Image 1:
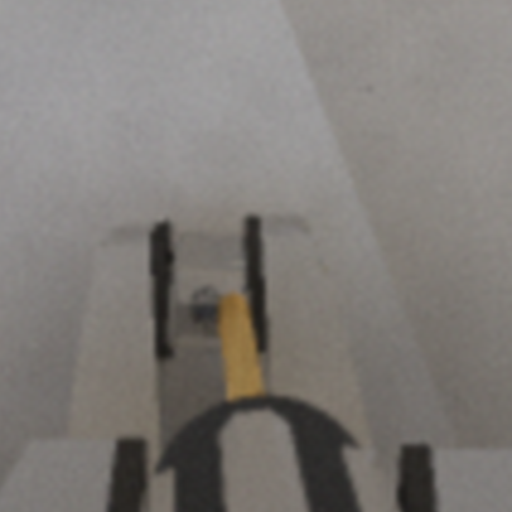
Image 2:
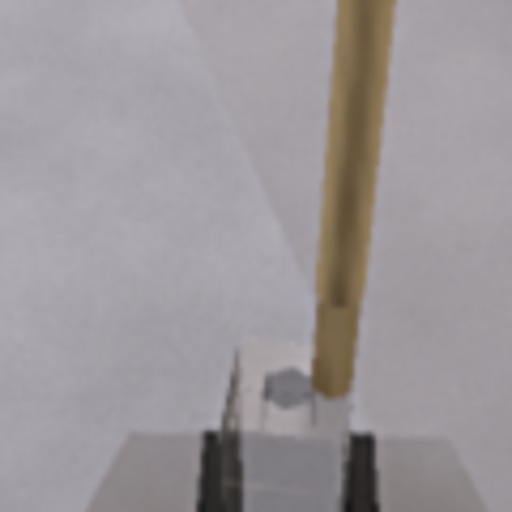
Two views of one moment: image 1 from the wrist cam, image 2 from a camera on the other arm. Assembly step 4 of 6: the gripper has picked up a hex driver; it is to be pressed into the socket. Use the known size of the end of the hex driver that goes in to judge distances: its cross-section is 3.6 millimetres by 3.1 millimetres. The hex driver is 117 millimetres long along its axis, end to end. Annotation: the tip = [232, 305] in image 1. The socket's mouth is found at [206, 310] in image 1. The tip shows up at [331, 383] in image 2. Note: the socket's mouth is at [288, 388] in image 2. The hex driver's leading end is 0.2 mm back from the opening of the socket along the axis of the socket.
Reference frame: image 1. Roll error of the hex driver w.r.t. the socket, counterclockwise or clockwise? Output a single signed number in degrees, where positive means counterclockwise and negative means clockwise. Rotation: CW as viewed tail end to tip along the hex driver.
3
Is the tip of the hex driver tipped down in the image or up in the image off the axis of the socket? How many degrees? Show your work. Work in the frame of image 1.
Tip at [232, 305]
50 mm back along its center line: [253, 443]
If it were straight, that would be at [230, 439]
The difference has a component of 4.3 px down in the image
At about 11.34 px/mm, that's 4.3 / 11.34 = 0.4 mm
Its tail end leans asin(0.4 / 50) = 0° that way
Final answer: 0 degrees
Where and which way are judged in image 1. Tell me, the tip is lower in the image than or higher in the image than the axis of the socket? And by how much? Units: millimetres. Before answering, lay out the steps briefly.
Tip at [232, 305], socket at [206, 310]
Gap along the axis ≈ 0.2 mm
Pushed straight in, it lands at [233, 305]
Its miss has a component of 4.8 px up in the image
Scale that way ≈ 8.28 px/mm
Offset = 4.8 / 8.28 = 0.6 mm
Final answer: Higher, 0.6 mm
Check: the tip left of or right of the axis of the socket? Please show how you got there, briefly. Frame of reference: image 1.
Tip at [232, 305], socket at [206, 310]
Gap along the axis ≈ 0.2 mm
Pushed straight in, it lands at [233, 305]
Its miss has a component of 26.7 px right
Scale that way ≈ 8.3 px/mm
Offset = 26.7 / 8.3 = 3.2 mm
Final answer: Right
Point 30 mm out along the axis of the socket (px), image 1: [199, 380]
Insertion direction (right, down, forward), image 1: [0.00, -0.01, 1.00]
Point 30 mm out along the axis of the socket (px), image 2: [290, 66]
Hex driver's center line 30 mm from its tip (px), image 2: [360, 63]
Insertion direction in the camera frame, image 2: [0.01, 0.83, 0.56]
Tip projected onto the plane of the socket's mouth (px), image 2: [331, 385]
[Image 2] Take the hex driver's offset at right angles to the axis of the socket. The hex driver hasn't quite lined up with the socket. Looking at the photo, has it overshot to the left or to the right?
It has overshot to the right.
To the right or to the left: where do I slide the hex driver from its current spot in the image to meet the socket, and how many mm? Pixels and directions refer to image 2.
To the left, 3.2 mm
